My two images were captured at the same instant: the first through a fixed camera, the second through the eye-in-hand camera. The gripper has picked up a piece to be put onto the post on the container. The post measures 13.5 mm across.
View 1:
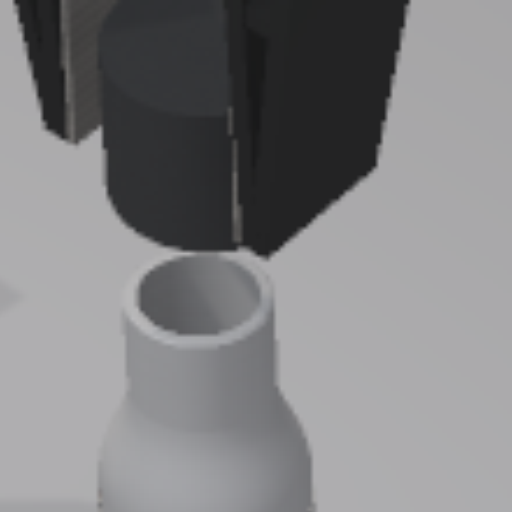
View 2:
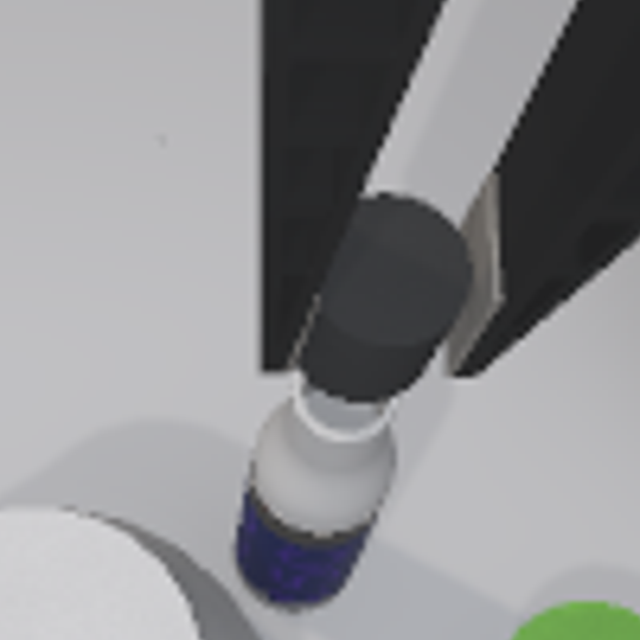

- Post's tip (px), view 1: (198, 295)
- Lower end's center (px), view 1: (209, 182)
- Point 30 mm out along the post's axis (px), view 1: (188, 13)
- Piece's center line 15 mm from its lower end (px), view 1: (204, 48)
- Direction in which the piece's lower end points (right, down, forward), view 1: [-0.02, 0.57, 0.82]
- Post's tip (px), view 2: (346, 391)
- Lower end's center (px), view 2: (359, 333)
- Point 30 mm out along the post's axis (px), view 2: (388, 261)
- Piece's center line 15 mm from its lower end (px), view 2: (388, 271)
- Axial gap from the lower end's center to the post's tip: 11.2 mm
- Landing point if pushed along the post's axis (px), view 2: (345, 377)
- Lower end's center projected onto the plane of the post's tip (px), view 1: (212, 284)
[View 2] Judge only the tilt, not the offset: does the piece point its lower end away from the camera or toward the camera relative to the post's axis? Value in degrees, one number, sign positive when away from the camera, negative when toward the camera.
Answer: 2
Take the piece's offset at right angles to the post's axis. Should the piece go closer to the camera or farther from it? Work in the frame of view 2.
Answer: Closer
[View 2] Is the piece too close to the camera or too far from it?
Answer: Too far
